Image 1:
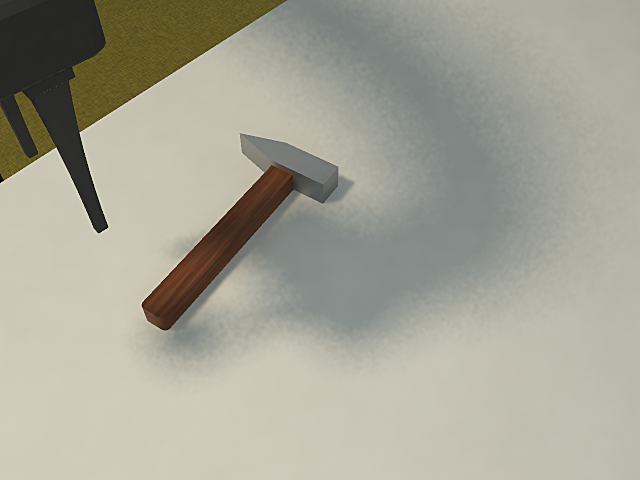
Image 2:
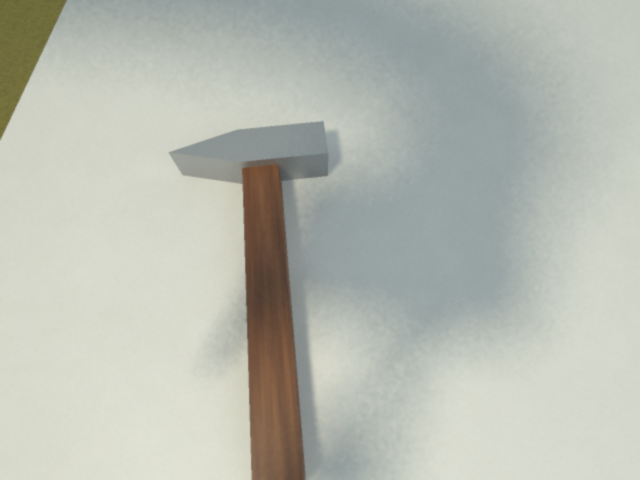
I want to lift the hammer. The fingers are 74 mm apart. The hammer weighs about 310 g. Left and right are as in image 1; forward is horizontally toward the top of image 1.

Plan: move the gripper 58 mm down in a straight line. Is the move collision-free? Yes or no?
Yes
